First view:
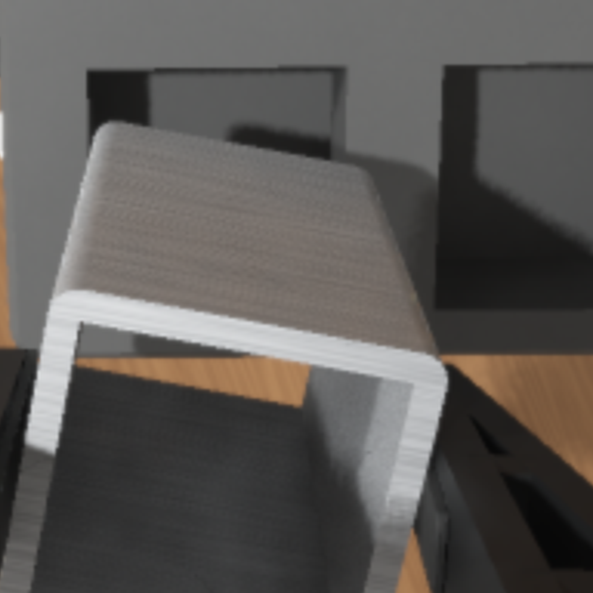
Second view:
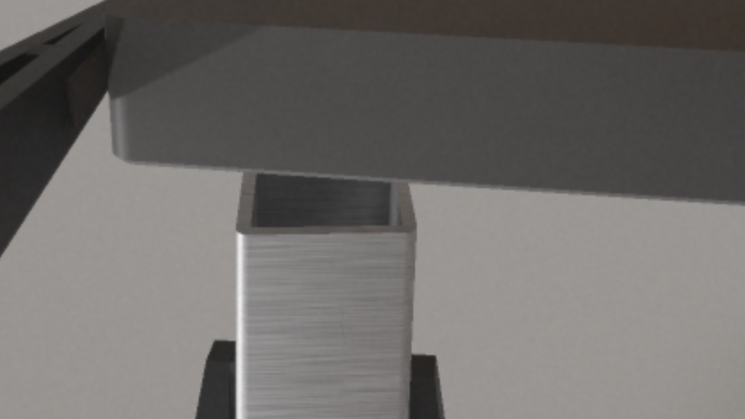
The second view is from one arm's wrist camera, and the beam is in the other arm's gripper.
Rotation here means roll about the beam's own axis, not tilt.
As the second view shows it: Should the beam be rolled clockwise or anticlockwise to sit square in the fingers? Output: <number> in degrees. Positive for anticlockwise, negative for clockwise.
-9
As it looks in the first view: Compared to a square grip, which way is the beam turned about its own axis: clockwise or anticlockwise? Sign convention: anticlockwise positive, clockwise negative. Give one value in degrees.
-9
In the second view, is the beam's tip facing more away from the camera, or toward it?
toward
